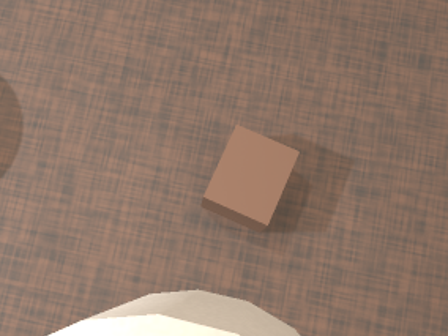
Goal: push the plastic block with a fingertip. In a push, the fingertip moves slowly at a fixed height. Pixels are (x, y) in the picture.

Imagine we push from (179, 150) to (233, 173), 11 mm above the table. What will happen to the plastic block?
It slides along with almost no turn.
